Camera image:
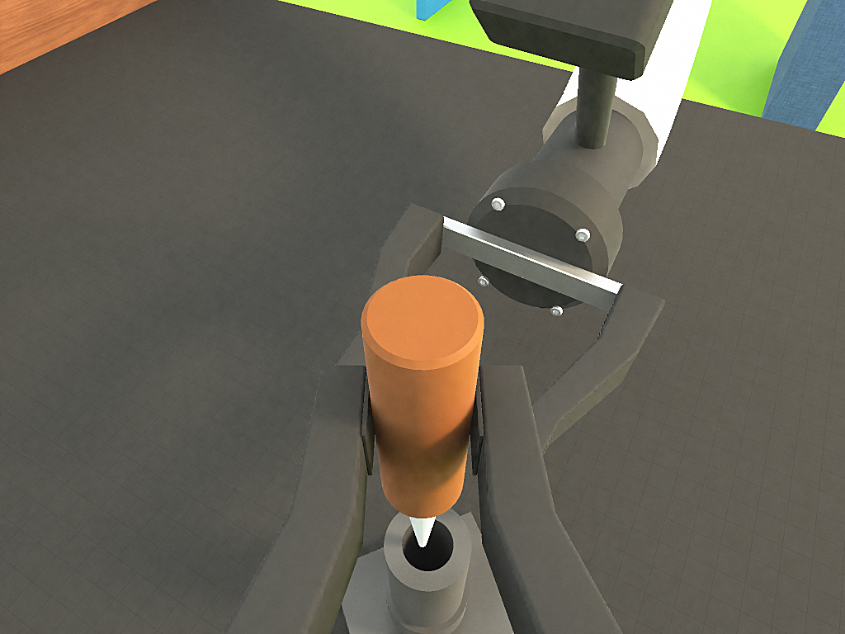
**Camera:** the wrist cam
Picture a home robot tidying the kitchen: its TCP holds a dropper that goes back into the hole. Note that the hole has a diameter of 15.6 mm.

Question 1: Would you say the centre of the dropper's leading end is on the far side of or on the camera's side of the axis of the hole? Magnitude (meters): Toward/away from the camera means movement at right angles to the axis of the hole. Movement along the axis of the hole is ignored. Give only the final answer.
Camera's side, 0.0001 m
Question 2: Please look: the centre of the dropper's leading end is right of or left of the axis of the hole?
Left
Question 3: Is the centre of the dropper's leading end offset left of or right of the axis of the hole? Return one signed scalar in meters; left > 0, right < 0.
0.0016
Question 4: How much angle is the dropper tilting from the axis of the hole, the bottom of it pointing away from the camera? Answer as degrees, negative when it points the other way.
0
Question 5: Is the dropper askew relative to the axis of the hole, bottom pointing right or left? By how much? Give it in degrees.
0°
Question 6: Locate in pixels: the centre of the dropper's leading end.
(422, 543)
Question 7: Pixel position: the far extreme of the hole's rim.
(427, 518)
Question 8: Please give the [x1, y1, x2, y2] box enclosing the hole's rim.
[402, 518, 453, 571]
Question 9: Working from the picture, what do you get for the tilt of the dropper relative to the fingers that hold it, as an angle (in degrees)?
90°
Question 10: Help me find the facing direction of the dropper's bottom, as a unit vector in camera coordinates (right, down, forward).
[0.00, 0.64, 0.76]
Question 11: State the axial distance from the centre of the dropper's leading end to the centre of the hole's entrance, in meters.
0.0011 m
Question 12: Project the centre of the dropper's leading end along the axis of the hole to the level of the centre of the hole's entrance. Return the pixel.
(422, 544)
